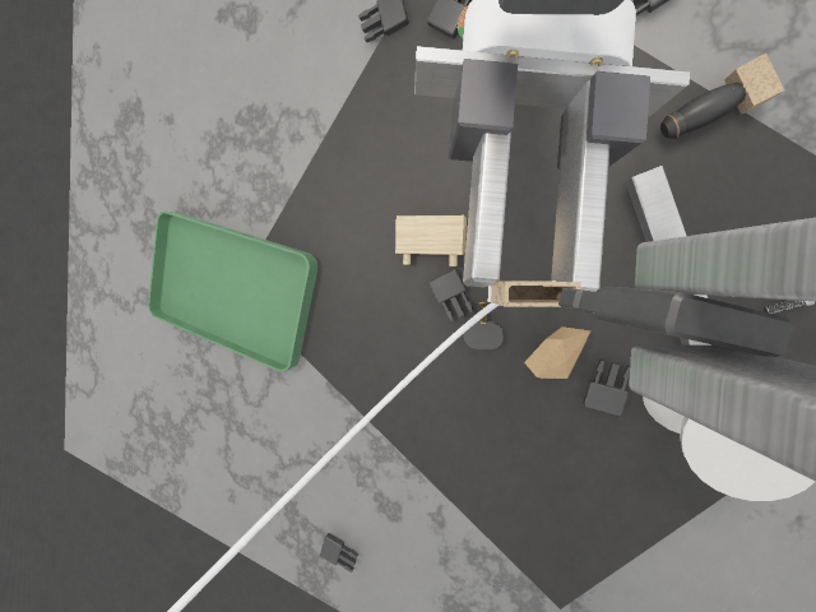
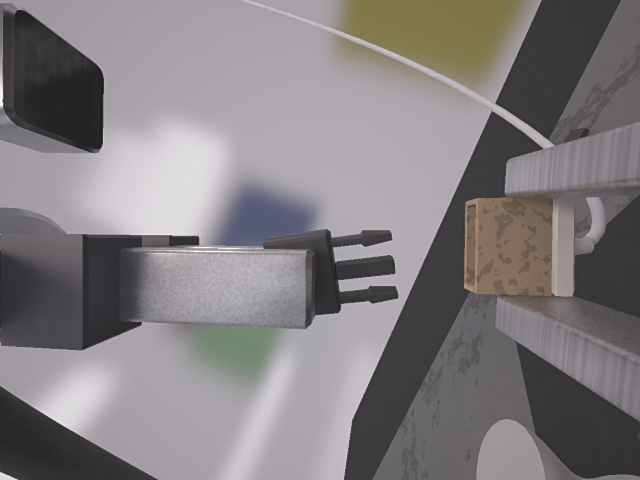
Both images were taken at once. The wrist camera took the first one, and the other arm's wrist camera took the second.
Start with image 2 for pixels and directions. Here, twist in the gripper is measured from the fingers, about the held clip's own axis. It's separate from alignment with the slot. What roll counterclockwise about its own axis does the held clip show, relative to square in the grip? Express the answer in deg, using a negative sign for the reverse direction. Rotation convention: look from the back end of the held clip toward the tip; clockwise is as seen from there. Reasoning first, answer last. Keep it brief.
Across its tip, its midline runs from x=390, y=231 to x=397, y=295
Square in the fingers, that would run from x=389, y=230 to x=398, y=297
So it's rolled about 12° clockwise
=> -12
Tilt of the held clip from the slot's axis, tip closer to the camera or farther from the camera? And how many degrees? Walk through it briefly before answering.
If it were straight, the held clip would be seen about 81° from end-on
It's seen about 84° from end-on
Its back end leans 84 - 81 = 3° farther from the camera, so its tip points closer to the camera
=> 3 deg closer
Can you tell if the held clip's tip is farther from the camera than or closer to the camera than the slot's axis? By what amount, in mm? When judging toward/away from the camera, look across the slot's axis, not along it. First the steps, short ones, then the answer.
Image 2: tip at x=394, y=264, slot at x=470, y=245
Image 1: tip at x=592, y=304, slot at x=542, y=294
Let g be the gap along the axis, d the offset away from image 2's camera, and s the offset downward in image 2
s ≈ 6.4 mm
In image 2 it looks 22.5 mm out along the axis: 0.93 g + 0.38 d - 0.01 s = 22.5
In image 1 it looks 1.2 mm across the axis (down is positive): 0.98 d - 0.17 s = 1.2
Solving: g = 23.3 mm, d = 2.3 mm
=> 2.3 mm farther
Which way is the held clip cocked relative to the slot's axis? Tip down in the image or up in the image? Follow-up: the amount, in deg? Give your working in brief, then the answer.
Tip at x=394, y=264
20 mm back along its center line: x=334, y=270
If it were straight, that would be at x=334, y=263
The difference has a component of 8.0 px down in the image
At about 2.92 px/mm, that's 8.0 / 2.92 = 2.7 mm
Its back end leans asin(2.7 / 20) = 8° that way, so its tip points up in the image
=> 8 deg up
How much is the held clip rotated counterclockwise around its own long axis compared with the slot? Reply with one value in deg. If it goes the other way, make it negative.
-12
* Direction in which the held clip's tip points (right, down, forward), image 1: [-0.15, -0.11, 0.98]
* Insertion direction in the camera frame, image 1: [-0.01, -0.08, 1.00]
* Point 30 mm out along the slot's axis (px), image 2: x=374, y=244
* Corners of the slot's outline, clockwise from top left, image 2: x=467, y=205, x=475, y=203, x=474, y=287, x=466, y=284
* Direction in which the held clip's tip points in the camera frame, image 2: [0.98, -0.13, -0.14]
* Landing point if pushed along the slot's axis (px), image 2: x=468, y=265
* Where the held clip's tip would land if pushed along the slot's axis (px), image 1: x=559, y=299
